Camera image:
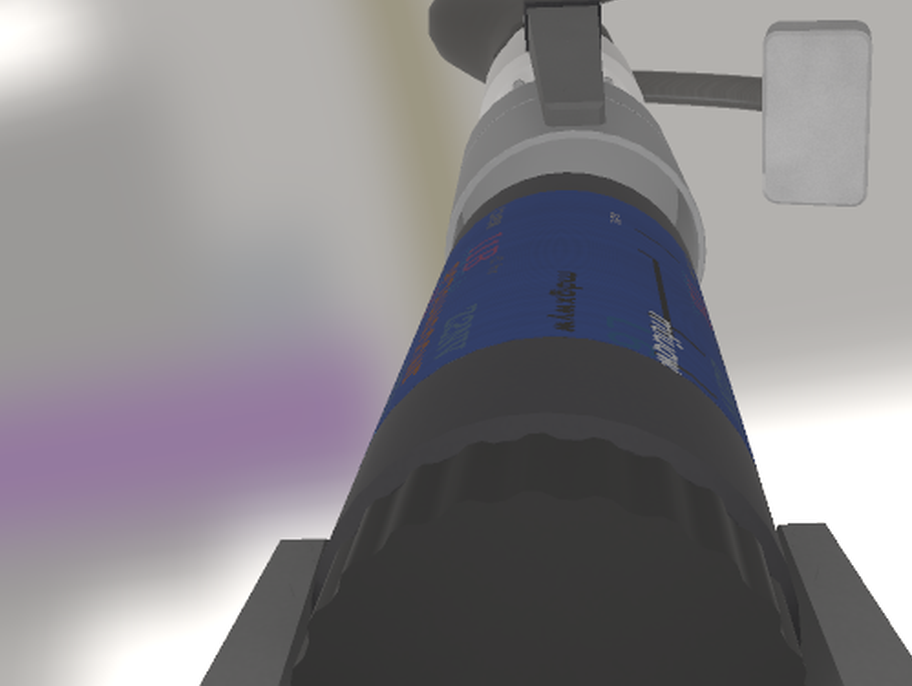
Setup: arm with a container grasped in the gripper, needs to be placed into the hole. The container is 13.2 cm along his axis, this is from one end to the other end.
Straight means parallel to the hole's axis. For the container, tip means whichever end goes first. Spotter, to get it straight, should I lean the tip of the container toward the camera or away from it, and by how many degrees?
Toward the camera, 5°
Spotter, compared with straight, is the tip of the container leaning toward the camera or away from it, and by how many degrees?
Away from the camera, 5°
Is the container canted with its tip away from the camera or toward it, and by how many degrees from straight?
Tip away from the camera, 5°
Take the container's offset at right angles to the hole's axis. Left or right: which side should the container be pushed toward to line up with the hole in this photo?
right
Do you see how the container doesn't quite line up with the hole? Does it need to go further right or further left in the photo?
It needs to go further right.
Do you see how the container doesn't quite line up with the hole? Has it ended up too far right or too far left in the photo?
It's ended up too far left.
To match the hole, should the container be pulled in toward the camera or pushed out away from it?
Pushed out
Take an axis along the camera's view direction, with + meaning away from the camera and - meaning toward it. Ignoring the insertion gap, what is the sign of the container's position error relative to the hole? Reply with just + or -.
-
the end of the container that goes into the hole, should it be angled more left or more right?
left
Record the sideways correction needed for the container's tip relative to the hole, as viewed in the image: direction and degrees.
Left, 3°
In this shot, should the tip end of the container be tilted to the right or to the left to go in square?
It should be tilted to the left.
